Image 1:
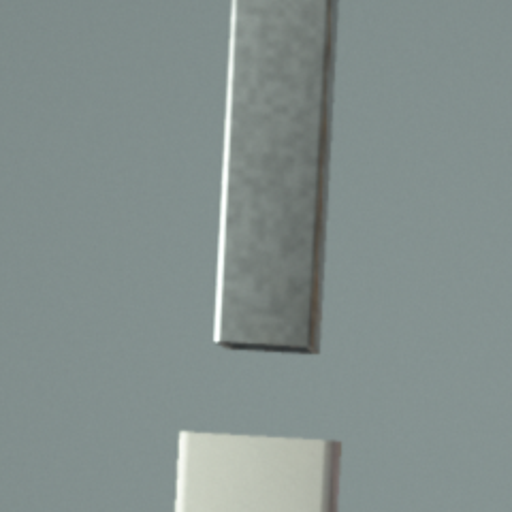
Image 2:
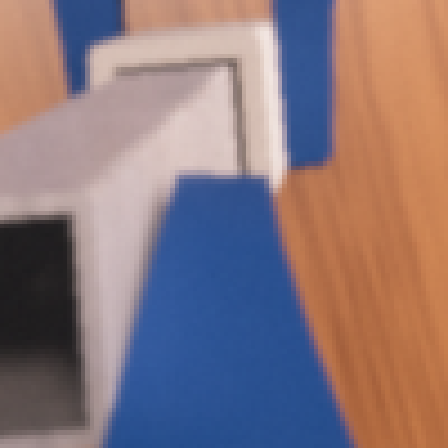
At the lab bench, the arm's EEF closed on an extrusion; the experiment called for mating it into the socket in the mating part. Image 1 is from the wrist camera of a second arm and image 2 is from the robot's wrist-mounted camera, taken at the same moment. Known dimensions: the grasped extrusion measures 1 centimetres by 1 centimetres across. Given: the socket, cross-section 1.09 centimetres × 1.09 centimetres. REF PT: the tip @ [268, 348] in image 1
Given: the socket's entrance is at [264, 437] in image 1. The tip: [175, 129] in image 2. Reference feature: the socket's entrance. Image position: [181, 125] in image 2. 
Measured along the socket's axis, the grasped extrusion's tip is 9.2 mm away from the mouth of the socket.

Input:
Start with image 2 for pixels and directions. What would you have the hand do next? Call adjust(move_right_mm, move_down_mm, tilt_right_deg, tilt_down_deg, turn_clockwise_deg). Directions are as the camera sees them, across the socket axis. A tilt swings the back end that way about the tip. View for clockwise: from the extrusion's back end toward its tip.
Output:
adjust(-0.1, 0.2, 0, 0, 0)
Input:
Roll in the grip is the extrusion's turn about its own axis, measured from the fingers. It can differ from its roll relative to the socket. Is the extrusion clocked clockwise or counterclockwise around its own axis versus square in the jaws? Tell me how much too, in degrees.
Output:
counterclockwise, 7°
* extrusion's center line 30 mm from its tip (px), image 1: [284, 56]
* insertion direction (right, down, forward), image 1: [-0.06, 1.00, 0.02]
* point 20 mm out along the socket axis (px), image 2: [166, 139]
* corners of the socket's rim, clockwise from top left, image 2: [114, 68], [238, 56], [248, 181], [123, 193]
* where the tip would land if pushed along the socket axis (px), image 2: [182, 123]
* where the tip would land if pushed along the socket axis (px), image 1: [263, 437]
